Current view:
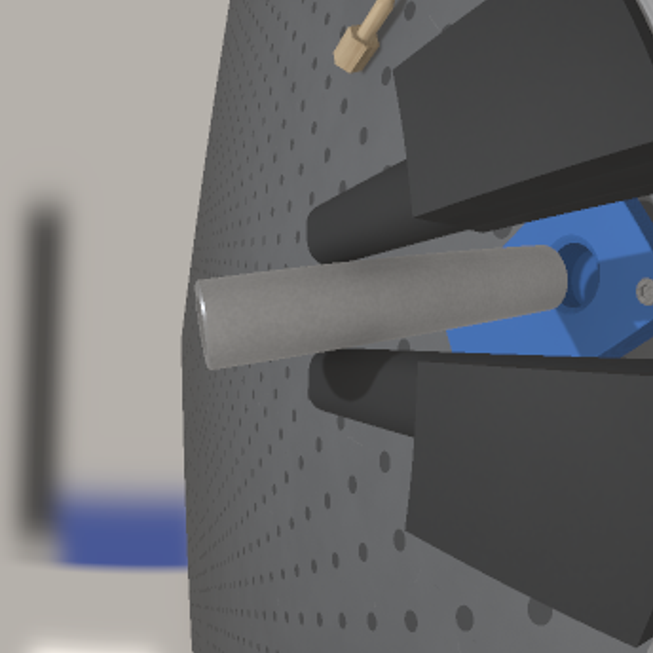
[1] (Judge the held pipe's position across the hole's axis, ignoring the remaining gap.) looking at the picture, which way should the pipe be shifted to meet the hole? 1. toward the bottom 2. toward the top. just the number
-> 2

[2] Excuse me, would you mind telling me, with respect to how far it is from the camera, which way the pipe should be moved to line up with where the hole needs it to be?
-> Nearer the camera

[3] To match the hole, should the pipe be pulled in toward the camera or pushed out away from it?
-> Pulled in

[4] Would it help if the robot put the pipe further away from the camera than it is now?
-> No

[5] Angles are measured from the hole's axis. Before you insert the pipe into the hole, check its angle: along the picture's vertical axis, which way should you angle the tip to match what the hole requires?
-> Down
